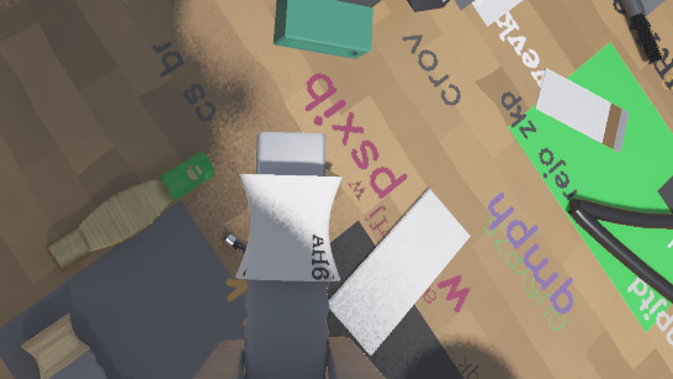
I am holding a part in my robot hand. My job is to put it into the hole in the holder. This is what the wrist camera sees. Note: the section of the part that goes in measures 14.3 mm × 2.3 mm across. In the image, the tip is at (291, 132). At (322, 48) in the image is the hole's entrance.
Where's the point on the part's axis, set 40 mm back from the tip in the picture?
(286, 334)
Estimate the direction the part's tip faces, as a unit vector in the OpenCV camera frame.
[0.03, -0.99, 0.15]
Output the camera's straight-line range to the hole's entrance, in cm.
17.5 cm
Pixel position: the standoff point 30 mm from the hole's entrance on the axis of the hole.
(313, 192)
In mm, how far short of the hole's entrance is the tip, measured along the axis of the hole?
17.9 mm
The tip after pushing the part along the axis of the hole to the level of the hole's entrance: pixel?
(297, 49)
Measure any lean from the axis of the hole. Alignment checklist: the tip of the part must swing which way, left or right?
right
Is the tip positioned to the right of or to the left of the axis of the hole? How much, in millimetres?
Left, 5.1 mm
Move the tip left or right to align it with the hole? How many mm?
Right, 5.1 mm
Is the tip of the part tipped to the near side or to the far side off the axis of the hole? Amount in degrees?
Near side, 7°
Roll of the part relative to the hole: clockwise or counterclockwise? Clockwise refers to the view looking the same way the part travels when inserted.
Counterclockwise
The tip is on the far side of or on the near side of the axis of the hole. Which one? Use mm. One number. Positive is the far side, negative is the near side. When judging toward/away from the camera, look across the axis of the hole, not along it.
2.1
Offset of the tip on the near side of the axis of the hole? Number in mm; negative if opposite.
-2.1
